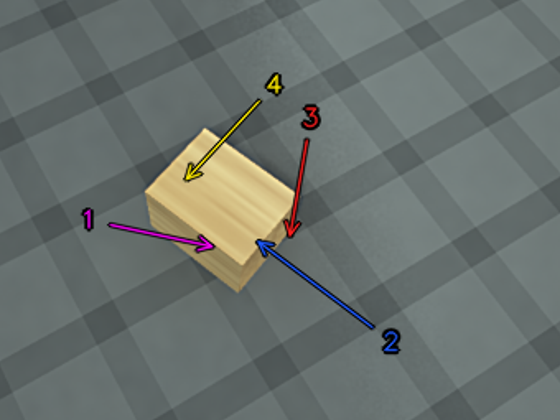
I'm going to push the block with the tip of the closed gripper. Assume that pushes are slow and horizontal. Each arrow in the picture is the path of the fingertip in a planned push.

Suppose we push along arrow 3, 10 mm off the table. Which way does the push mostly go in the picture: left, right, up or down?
down

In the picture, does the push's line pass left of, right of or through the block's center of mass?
Right of it

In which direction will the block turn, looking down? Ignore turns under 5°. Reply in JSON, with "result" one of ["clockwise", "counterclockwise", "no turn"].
{"result": "clockwise"}
